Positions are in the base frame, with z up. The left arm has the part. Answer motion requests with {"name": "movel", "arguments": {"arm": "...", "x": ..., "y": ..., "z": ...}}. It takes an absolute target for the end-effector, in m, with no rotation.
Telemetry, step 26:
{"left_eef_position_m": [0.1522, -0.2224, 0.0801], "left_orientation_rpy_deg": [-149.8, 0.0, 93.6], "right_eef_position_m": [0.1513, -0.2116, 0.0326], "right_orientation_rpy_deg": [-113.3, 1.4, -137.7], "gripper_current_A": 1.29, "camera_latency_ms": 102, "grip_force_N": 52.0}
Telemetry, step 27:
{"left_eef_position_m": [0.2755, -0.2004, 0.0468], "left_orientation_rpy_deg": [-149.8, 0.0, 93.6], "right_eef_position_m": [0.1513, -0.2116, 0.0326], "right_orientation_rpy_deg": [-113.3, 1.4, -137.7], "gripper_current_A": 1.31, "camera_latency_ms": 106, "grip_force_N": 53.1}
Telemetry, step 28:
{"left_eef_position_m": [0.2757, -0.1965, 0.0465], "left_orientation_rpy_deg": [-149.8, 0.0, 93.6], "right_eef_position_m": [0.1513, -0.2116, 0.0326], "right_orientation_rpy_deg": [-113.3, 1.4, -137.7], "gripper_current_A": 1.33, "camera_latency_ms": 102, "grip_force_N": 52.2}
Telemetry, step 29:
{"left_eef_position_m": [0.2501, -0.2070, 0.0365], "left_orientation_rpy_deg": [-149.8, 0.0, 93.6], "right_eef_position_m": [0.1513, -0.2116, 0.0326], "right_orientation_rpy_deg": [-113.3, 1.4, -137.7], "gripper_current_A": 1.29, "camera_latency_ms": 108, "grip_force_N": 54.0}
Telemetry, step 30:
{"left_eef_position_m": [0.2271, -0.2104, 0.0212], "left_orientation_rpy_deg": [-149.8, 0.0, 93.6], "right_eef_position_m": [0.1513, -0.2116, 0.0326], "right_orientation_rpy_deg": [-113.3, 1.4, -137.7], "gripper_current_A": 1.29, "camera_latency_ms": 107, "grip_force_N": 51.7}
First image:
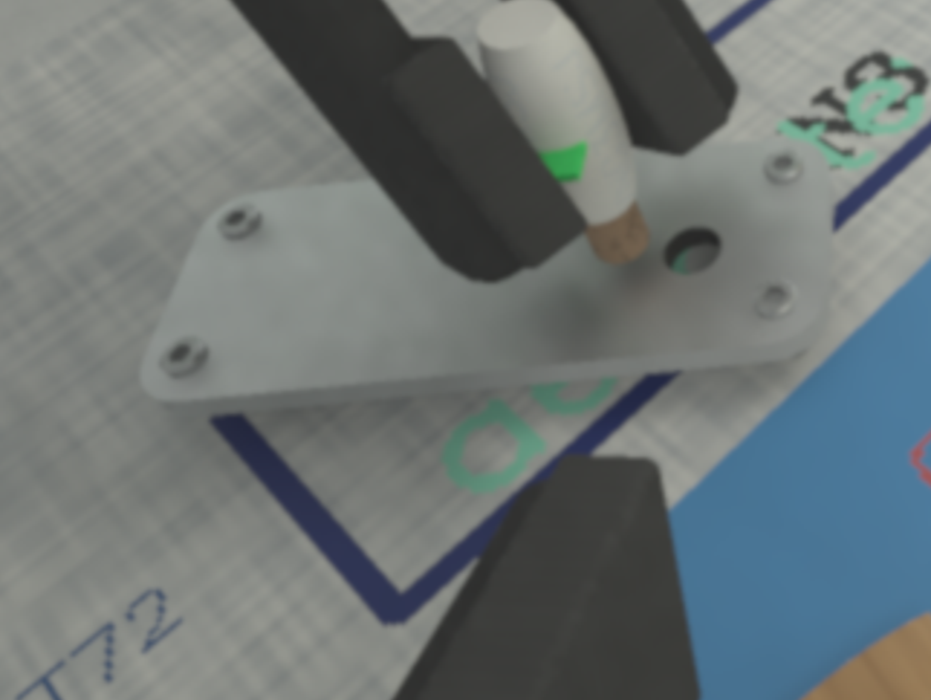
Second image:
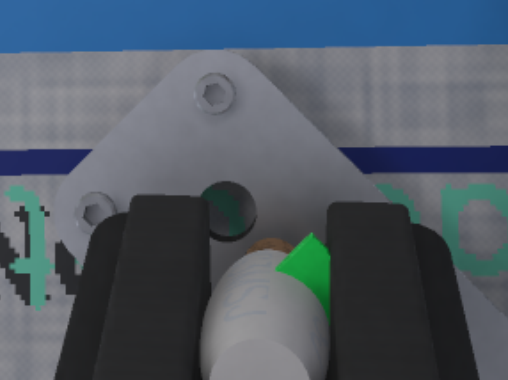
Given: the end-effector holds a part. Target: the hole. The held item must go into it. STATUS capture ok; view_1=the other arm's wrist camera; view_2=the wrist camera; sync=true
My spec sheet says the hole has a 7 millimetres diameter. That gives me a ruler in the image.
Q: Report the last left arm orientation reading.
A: [-149.8, 0.0, 93.6]
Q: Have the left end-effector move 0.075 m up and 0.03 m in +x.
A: {"name": "movel", "arguments": {"arm": "left", "x": 0.2571, "y": -0.2104, "z": 0.0962}}
